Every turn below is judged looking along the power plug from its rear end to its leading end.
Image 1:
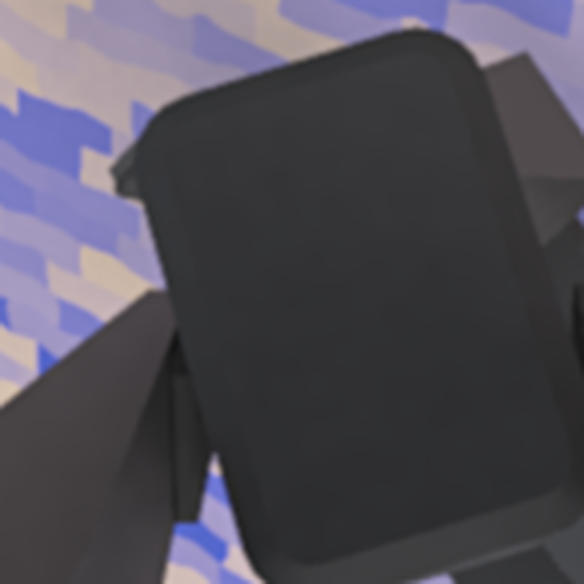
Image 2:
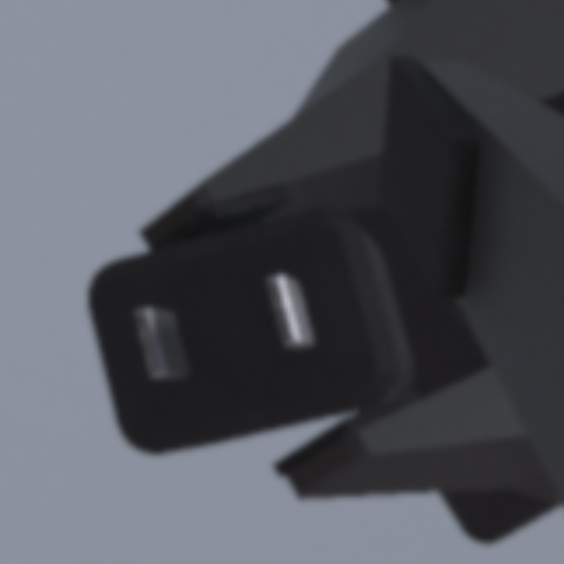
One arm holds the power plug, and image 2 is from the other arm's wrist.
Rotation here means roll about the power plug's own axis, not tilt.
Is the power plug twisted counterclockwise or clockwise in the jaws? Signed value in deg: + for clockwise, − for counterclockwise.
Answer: -17
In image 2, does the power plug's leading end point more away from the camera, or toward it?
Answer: Toward
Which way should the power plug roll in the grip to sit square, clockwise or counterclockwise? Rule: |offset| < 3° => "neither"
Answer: Clockwise
